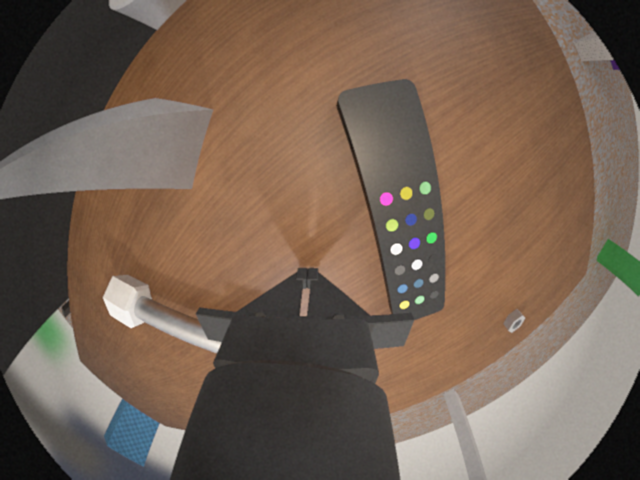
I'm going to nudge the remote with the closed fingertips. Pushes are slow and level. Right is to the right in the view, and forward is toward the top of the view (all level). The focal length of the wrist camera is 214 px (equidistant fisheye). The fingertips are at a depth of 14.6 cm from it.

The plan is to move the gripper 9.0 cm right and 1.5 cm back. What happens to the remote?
It slides, and turns counterclockwise by about 25° (seen from above).

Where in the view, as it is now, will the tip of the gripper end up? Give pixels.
(424, 286)

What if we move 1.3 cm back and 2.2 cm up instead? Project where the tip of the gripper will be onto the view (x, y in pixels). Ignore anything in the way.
(306, 307)
